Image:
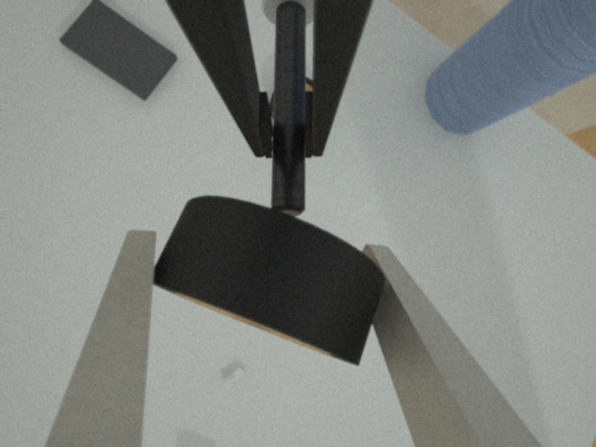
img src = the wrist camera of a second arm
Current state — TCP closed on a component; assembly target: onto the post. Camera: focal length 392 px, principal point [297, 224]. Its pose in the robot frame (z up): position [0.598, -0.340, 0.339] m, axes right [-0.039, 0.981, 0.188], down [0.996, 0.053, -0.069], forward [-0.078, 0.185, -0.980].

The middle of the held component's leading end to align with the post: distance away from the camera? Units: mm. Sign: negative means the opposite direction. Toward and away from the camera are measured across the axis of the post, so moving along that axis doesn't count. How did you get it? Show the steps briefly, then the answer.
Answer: Leading end at [285, 245], post at [288, 213]
Gap along the axis ≈ 8.0 mm
Pushed straight on, it lands at [285, 210]
Its miss has a component of 3.1 px closer to the camera
Scale that way ≈ 1.16 px/mm
Offset = 3.1 / 1.16 = 2.7 mm
Answer: 2.7
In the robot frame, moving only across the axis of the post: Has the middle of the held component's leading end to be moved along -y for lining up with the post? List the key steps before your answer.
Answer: Move right ≈ 0.6 mm, along [-0.03, 0.99, 0.16]
Move farther from the camera ≈ 2.7 mm, along [0.16, 0.16, -0.97]
y: 0.6 × 0.99 + 2.7 × 0.16 = 1.0 mm
Answer: No
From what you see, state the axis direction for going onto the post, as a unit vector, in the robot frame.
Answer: [-0.99, 0.00, -0.16]
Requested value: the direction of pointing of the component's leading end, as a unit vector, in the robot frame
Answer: [-0.92, 0.35, -0.15]
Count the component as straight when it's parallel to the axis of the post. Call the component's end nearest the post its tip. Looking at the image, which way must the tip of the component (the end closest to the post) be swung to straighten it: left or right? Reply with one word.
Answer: left
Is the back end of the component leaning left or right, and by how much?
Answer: Left, 20°
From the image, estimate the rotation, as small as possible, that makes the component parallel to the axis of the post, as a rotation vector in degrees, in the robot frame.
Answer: [-3, 0, 20]
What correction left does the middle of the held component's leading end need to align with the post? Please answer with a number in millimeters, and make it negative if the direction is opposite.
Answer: -0.6
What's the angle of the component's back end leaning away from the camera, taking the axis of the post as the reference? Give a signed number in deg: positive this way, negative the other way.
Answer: -4
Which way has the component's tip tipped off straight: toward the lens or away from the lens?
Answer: Away from the lens, by 4°.
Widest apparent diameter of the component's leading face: 212 px
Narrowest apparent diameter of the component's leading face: 50 px
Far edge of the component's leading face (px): [283, 264]
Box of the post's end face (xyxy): [275, 210, 300, 217]
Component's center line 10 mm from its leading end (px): [268, 287]
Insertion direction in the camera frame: [0.01, -0.97, 0.23]
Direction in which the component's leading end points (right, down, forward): [0.36, -0.89, 0.29]
